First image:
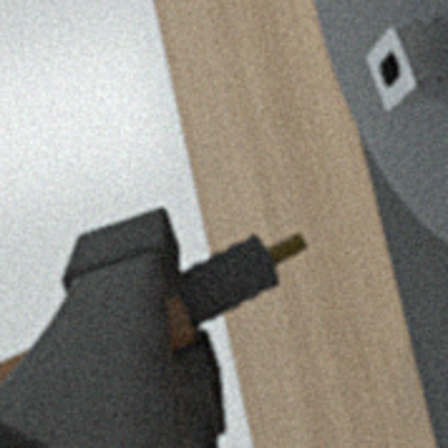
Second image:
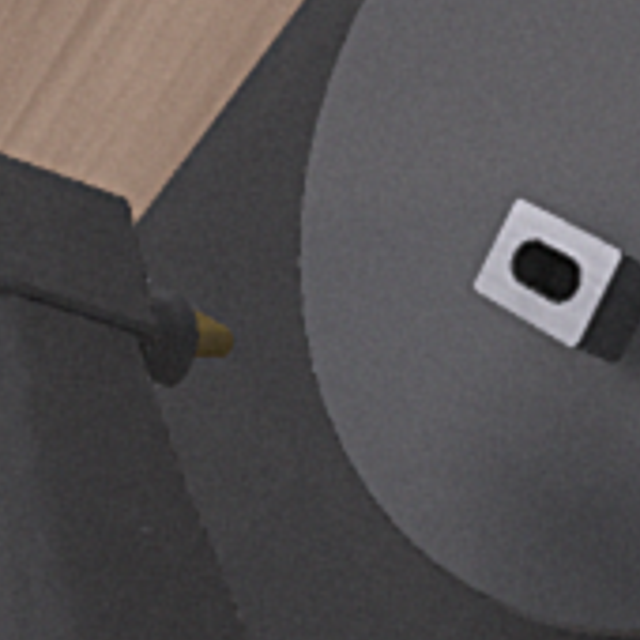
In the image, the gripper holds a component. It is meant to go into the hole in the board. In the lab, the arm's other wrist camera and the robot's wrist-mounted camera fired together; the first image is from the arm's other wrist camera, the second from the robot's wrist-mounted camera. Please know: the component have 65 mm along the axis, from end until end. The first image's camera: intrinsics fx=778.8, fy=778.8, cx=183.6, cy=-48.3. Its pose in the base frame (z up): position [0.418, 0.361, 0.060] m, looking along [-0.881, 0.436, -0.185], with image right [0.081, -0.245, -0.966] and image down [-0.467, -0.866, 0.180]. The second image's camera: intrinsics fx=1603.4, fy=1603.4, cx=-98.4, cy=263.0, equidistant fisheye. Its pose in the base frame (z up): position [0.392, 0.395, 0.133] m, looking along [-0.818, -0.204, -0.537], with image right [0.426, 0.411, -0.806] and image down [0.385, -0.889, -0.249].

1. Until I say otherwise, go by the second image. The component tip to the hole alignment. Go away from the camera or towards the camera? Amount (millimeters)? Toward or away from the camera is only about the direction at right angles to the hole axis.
21.7 mm towards

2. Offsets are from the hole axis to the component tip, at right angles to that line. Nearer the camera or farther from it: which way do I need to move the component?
Nearer the camera.

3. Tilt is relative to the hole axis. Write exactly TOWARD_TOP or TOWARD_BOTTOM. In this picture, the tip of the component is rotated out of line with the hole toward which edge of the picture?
TOWARD_TOP

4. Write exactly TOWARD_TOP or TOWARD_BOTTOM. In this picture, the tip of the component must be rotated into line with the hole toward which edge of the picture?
TOWARD_BOTTOM

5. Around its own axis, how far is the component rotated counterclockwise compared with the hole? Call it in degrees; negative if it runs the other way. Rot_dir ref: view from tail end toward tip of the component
3

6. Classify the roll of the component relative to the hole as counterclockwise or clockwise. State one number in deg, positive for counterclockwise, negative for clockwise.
3

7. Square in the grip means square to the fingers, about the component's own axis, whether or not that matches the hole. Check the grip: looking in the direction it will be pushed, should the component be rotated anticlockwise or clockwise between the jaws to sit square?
It should be rotated clockwise between the jaws.

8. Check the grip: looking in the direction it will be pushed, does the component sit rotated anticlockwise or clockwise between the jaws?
It sits rotated anticlockwise between the jaws.
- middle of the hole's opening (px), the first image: (389, 69)
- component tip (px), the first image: (298, 243)
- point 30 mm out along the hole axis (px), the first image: (208, 111)
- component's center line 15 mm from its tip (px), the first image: (219, 283)
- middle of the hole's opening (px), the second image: (545, 270)
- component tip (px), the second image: (209, 333)
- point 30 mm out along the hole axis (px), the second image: (348, 178)
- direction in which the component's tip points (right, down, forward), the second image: [0.83, 0.04, 0.56]
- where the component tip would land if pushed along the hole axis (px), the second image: (326, 371)
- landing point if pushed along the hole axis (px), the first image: (397, 216)
